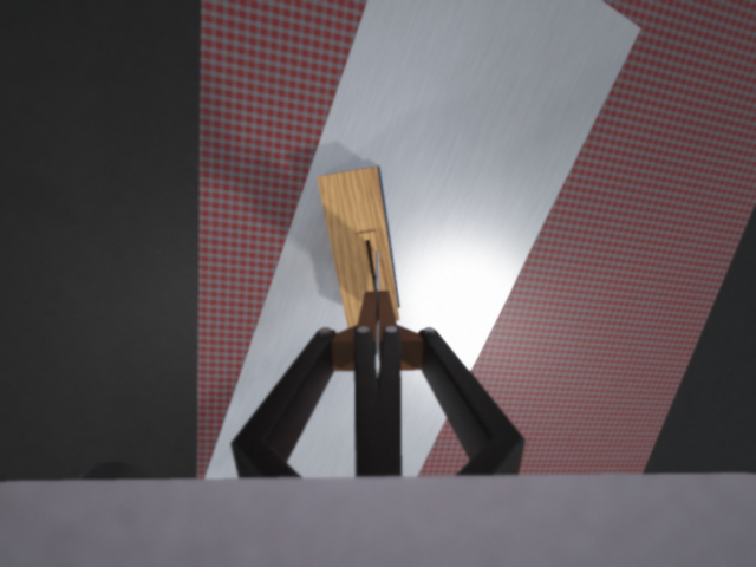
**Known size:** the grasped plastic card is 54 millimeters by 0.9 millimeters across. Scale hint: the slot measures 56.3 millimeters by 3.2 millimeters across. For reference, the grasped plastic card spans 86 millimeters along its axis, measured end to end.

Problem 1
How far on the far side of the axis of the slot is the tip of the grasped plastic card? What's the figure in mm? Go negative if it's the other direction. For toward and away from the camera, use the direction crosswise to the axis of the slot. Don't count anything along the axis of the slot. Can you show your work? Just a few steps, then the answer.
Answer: Tip at (378, 287), slot at (373, 274)
Gap along the axis ≈ 10.4 mm
Pushed straight in, it lands at (378, 283)
Its miss has a component of 8.8 px away from the camera
Scale that way ≈ 1.19 px/mm
Offset = 8.8 / 1.19 = 7.4 mm
=> 7.4

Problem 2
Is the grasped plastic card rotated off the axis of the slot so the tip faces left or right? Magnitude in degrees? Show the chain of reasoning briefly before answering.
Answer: Tip at (378, 287)
50 mm back along its center line: (377, 294)
If it were straight, that would be at (379, 310)
The difference has a component of 1.6 px left
At about 1.59 px/mm, that's 1.6 / 1.59 = 1.0 mm
Its tail end leans asin(1.0 / 50) = 1° that way, so its tip points right
=> Right, 1 degree

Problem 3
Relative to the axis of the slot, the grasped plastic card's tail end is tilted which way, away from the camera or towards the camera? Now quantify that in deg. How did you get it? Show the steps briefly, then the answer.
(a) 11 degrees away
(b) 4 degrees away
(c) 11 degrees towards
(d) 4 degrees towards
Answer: Tip at (378, 287)
50 mm back along its center line: (377, 294)
If it were straight, that would be at (379, 310)
The difference has a component of 14.9 px towards the camera
At about 1.5 px/mm, that's 14.9 / 1.5 = 9.9 mm
Its tail end leans asin(9.9 / 50) = 11° that way, so its tip points away from the camera
=> c

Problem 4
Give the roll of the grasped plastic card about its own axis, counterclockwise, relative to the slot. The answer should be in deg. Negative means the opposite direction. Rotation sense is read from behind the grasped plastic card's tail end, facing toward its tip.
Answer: -9

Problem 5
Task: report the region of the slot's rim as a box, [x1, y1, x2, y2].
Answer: [365, 239, 380, 306]

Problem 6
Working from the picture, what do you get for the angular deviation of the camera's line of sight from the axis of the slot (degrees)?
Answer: 15 degrees

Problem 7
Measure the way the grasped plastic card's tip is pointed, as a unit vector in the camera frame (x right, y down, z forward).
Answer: [0.02, -0.09, 1.00]
